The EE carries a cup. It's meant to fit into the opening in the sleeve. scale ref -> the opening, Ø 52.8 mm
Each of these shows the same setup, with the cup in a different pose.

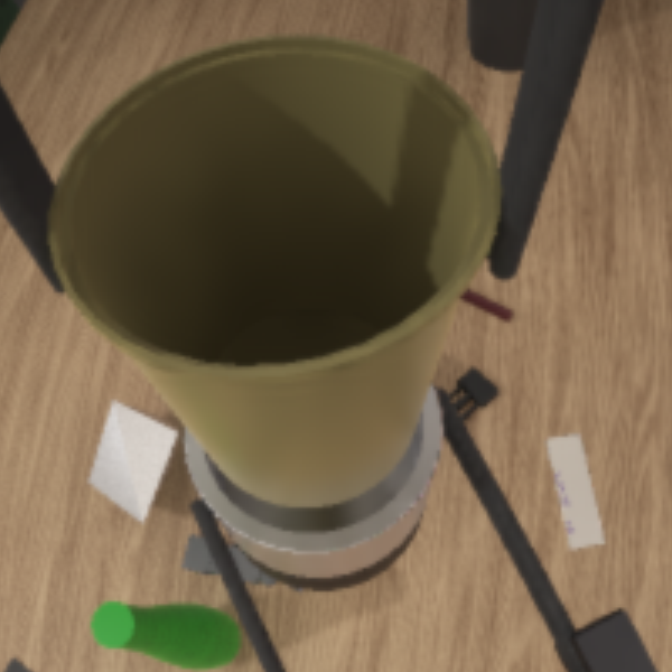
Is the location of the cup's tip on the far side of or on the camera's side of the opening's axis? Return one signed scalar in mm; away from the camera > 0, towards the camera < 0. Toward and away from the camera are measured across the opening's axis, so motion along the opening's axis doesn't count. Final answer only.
0.0

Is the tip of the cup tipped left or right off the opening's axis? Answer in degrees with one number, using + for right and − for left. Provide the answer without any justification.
0

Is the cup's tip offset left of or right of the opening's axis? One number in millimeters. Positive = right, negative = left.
0.0
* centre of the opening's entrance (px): (312, 424)

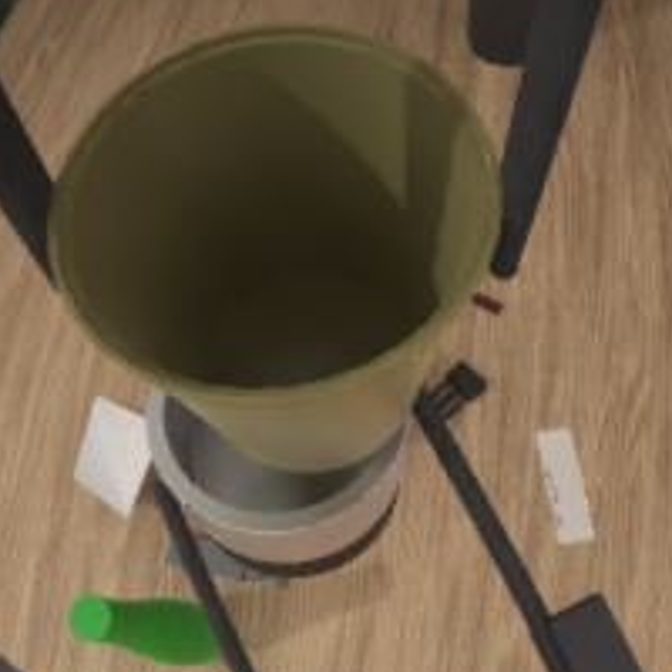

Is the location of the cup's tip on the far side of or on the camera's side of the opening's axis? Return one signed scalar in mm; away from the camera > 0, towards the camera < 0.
3.7

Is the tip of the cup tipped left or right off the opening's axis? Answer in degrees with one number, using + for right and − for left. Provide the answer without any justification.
2

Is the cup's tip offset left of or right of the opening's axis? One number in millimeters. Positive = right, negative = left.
9.5
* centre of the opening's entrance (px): (274, 402)
